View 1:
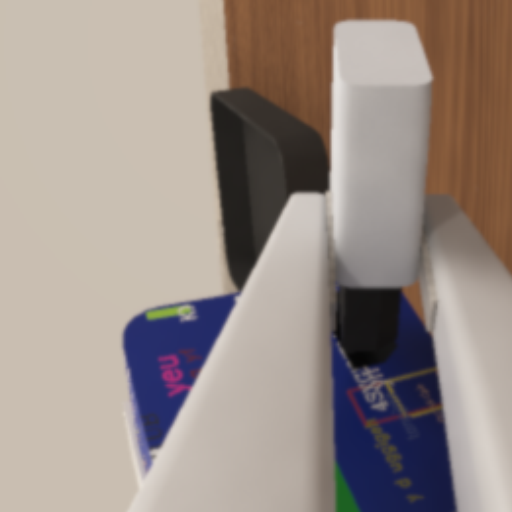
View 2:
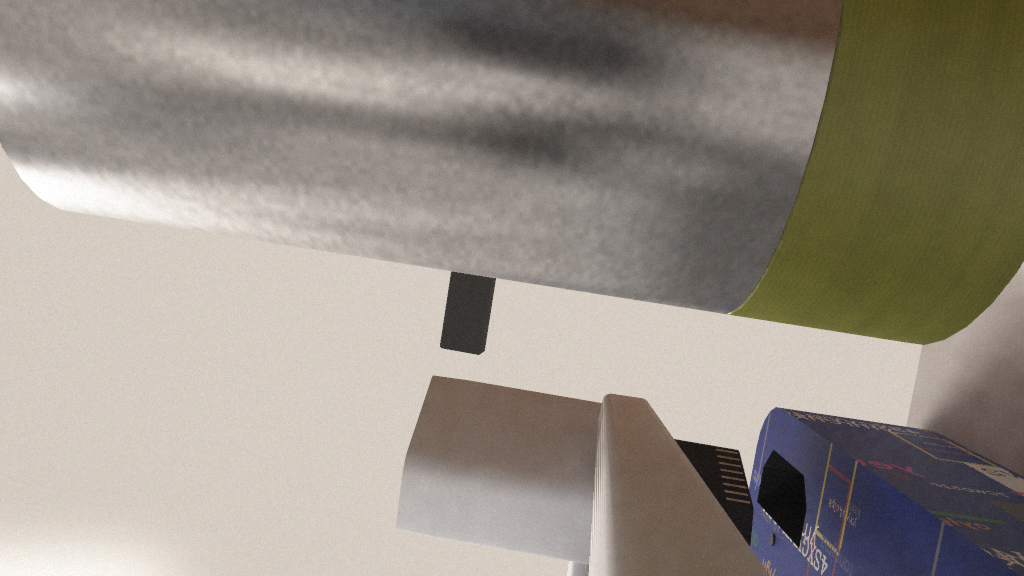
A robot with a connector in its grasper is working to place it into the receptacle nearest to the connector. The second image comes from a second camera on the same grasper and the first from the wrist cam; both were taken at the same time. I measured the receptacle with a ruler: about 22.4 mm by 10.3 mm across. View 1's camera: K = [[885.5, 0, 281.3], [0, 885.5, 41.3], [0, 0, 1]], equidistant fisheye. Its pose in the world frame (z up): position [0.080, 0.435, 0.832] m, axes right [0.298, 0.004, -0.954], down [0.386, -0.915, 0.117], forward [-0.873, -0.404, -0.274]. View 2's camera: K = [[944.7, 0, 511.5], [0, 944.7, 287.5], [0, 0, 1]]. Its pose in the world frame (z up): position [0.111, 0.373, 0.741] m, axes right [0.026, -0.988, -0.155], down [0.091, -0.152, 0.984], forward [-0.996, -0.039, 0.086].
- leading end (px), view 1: (367,313)
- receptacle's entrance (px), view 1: (357,326)
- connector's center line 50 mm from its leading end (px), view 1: (379,55)
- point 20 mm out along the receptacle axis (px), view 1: (363,243)
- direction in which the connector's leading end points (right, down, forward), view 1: [0.00, 0.94, 0.35]
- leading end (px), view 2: (739,503)
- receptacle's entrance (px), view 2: (782,492)
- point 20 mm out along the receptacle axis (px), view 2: (661,474)
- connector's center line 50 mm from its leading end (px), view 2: (421,448)
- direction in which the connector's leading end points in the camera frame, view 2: [0.99, 0.17, -0.02]
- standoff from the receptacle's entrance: 8.7 mm
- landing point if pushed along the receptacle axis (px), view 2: (793,511)
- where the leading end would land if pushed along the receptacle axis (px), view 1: (364,348)

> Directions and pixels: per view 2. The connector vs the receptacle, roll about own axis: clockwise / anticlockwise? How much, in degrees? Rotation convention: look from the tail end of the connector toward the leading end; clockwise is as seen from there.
clockwise, 19°

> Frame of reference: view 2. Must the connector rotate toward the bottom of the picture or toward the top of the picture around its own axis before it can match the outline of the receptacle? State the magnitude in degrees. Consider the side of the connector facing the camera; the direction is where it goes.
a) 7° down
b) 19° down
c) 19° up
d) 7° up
c

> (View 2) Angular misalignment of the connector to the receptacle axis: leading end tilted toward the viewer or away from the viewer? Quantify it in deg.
toward, 3°

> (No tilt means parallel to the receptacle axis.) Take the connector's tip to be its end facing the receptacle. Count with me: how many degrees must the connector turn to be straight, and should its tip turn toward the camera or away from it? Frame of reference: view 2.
3 degrees, away from the camera.

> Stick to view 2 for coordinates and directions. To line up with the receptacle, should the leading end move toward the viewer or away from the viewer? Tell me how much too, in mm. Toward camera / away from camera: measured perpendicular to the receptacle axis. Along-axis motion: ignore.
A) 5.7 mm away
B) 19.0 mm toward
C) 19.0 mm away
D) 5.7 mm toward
A

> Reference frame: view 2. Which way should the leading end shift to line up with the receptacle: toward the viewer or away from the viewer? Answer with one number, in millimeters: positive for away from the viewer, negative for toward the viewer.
5.7

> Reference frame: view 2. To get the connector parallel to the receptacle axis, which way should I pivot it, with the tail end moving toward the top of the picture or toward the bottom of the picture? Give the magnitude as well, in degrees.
down, 1°

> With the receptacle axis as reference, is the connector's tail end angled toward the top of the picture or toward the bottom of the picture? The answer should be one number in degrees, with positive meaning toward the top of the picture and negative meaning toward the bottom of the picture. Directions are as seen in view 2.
1

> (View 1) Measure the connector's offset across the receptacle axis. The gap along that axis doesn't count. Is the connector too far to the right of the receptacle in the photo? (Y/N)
Y

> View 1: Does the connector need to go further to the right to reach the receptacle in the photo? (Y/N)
N
